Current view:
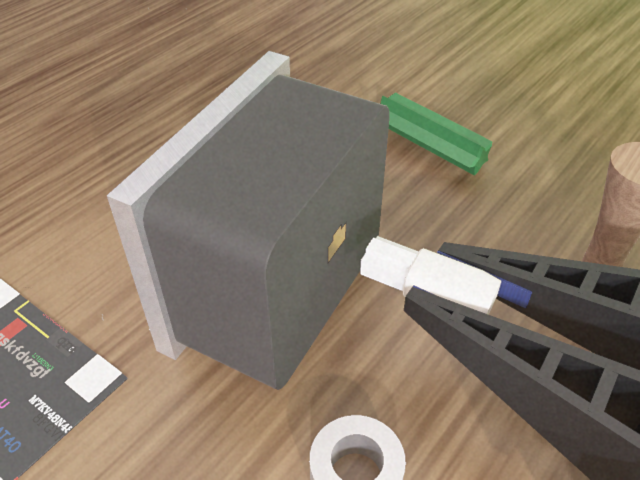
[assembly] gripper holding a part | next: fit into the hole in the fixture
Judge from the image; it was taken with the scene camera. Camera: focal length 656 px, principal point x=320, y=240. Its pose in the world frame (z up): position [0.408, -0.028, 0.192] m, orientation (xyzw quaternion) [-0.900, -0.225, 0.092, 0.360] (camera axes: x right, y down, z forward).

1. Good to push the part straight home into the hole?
Yes. It's lined up and straight, so guide it straight in.
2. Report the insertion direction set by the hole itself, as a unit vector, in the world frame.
[-1.00, 0.00, 0.00]
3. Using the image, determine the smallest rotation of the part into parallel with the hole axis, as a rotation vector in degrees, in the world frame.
[0, 0, 0]
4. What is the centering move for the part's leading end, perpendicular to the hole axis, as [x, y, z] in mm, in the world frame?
[0.0, 0.0, 0.0]
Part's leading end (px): x=368, y=254
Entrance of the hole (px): x=336, y=242
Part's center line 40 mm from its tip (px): x=489, y=301
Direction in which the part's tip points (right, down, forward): [-0.88, -0.34, 0.32]
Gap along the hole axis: 0.0113 m
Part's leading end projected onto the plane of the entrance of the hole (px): x=336, y=242
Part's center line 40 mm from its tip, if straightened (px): x=490, y=301
